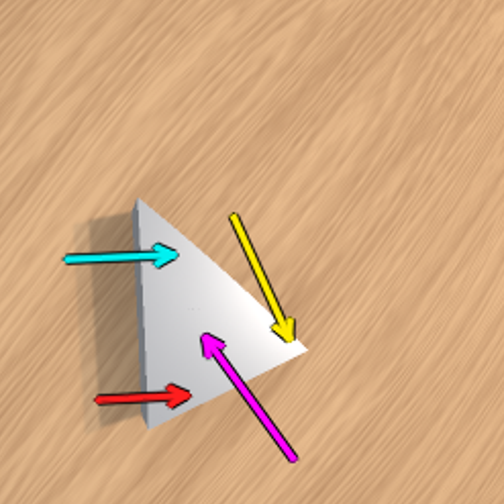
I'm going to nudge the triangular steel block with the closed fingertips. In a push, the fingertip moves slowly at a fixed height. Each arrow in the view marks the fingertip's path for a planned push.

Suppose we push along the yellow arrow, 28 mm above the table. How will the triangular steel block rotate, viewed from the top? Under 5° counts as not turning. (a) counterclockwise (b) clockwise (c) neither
b
